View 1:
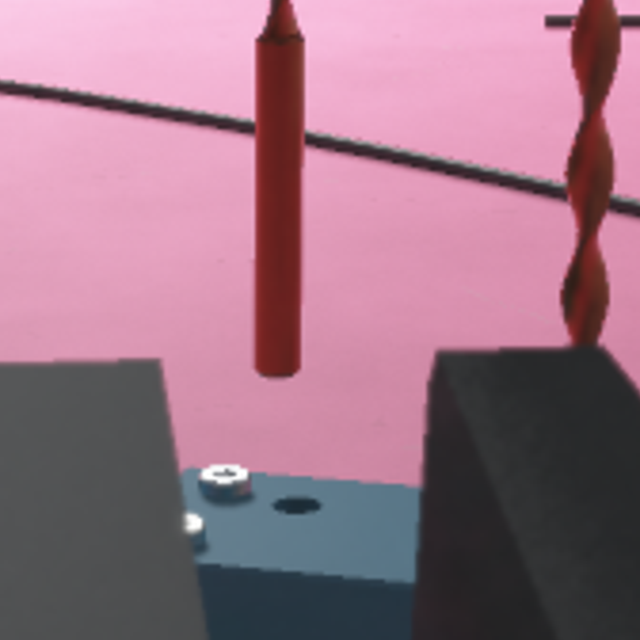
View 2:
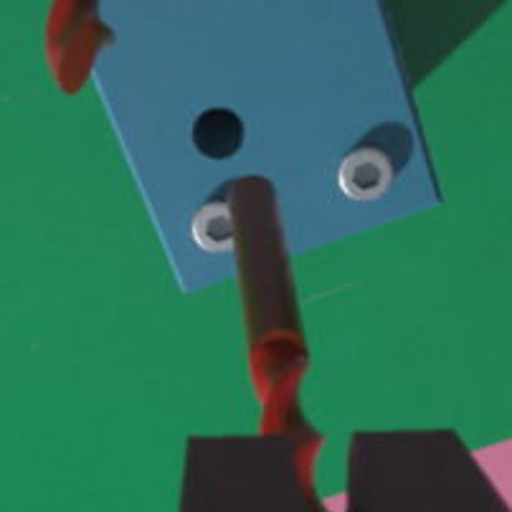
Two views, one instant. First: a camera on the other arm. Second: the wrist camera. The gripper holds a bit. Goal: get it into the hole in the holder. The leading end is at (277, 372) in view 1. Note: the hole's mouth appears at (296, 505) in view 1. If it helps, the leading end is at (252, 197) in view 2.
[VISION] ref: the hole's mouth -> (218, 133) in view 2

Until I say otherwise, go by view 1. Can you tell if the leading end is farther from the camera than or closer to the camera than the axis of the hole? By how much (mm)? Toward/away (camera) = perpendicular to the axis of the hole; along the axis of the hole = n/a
1.9 mm closer

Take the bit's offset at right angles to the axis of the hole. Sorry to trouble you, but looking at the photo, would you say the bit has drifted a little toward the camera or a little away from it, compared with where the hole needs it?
toward

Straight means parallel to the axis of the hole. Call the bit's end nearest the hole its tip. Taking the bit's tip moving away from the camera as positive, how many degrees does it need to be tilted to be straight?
-3°

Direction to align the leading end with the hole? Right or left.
right

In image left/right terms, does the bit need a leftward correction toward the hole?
No

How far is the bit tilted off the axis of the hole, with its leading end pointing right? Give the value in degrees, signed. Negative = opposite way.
-1

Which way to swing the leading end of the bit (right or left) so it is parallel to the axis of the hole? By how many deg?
1° right

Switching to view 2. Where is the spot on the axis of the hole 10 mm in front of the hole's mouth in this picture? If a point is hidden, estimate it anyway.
(220, 182)

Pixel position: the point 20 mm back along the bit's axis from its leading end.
(270, 305)

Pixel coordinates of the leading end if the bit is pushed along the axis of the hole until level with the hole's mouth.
(247, 135)

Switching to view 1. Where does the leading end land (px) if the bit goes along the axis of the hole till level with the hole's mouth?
(278, 512)

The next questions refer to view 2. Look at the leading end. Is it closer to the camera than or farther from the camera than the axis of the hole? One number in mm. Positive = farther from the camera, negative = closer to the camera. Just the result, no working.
0.3
